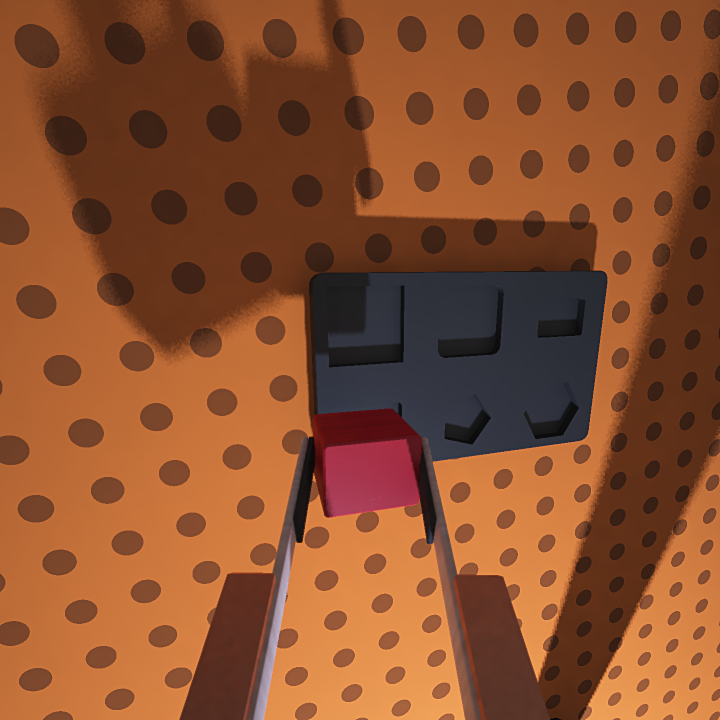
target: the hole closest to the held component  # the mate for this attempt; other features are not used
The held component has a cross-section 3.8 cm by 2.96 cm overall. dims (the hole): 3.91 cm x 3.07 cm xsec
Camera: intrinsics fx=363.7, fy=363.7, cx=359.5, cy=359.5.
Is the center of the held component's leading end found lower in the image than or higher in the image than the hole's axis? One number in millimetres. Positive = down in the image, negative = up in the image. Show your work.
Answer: Leading end at [354, 441], hole at [367, 432]
Gap along the axis ≈ 27.3 mm
Pushed straight in, it lands at [342, 419]
Its miss has a component of 14.7 px up in the image
Scale that way ≈ 1.75 px/mm
Offset = 14.7 / 1.75 = 8.4 mm
Answer: -8.4
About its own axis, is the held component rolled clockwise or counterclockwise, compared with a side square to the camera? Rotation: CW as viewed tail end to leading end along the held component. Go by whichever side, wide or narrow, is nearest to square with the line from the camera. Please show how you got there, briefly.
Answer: Across its leading end, its midline runs from [314, 445] to [391, 437]
Square to the camera, that would run from [319, 461] to [388, 421]
So it's rolled about 27° clockwise
Answer: clockwise
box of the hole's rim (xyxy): [331, 401, 402, 462]
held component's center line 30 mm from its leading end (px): [372, 473]
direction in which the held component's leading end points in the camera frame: [-0.24, -0.20, 0.95]
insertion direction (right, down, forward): [-0.24, -0.20, 0.95]
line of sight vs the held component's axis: 28°
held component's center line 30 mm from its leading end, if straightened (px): [372, 473]
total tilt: 0°
